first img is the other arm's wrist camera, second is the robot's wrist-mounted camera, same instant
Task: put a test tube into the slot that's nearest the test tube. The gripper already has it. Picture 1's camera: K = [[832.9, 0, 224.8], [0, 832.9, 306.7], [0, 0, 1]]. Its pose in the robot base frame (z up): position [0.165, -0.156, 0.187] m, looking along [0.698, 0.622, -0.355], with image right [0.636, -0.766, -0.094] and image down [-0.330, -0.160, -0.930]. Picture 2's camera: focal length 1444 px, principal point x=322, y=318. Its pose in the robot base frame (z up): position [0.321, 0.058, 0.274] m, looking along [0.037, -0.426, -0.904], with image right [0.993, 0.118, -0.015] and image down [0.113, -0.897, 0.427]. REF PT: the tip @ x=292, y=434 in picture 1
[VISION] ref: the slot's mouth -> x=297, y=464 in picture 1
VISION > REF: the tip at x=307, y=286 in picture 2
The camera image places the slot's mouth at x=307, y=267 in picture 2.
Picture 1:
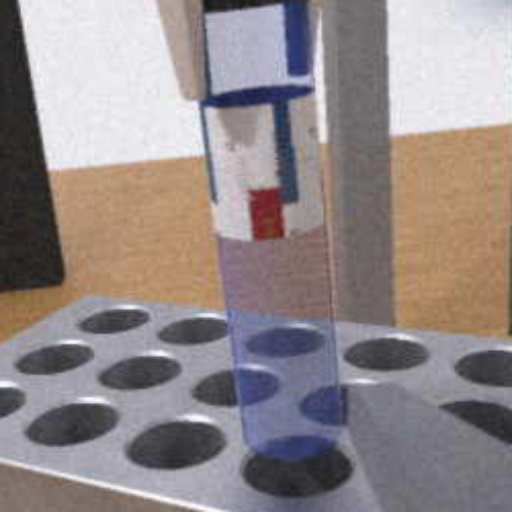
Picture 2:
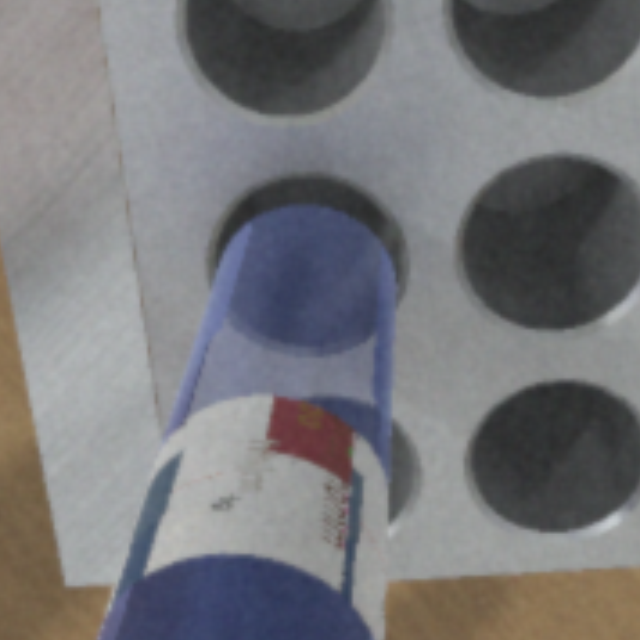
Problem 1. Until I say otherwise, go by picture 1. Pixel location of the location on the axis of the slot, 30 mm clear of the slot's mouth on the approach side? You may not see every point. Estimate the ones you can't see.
x=290, y=367
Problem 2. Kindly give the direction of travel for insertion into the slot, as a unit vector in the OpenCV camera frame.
[0.09, 0.93, 0.35]
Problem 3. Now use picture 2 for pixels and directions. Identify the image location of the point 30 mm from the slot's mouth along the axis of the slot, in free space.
x=302, y=350
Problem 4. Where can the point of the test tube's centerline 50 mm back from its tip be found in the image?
x=278, y=449
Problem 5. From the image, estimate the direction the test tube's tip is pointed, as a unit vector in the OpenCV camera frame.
[0.06, -0.42, 0.90]
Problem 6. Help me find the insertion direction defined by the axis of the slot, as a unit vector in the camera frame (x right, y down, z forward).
[0.01, -0.43, 0.90]
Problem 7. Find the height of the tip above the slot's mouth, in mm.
9.3 mm
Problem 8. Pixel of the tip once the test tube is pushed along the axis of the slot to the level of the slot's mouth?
x=308, y=262
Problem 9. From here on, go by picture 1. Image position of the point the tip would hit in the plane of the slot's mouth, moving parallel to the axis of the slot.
x=295, y=463
